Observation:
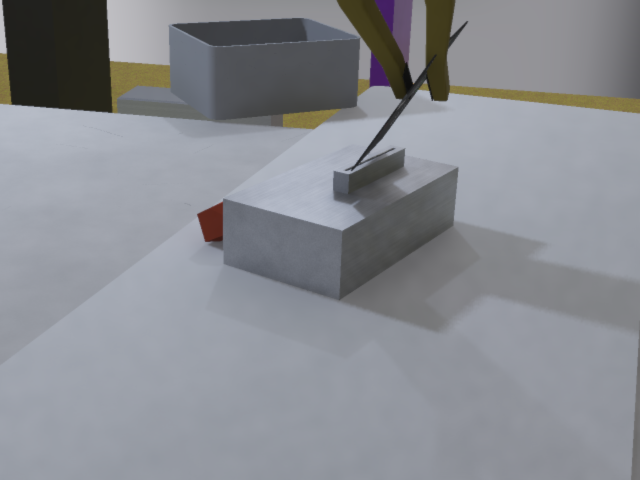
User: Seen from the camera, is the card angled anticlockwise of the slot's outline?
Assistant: Yes

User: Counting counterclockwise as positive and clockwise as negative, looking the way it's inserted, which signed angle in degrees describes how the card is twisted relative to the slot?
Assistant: 13.7°

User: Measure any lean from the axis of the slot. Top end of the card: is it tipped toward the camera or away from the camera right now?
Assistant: toward

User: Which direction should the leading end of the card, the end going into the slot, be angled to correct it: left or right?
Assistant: right

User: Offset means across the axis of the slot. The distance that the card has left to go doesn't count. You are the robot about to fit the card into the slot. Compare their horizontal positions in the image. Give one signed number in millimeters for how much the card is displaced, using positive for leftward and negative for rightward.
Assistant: +2.3 mm

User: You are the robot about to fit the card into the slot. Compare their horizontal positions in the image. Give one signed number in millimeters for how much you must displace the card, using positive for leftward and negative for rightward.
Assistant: -2.3 mm

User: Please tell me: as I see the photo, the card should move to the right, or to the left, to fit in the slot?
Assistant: To the right

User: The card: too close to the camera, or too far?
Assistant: Too close

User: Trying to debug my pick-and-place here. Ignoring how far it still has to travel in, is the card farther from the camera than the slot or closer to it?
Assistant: Closer

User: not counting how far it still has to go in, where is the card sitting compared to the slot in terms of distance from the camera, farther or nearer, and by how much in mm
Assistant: nearer, 3.7 mm
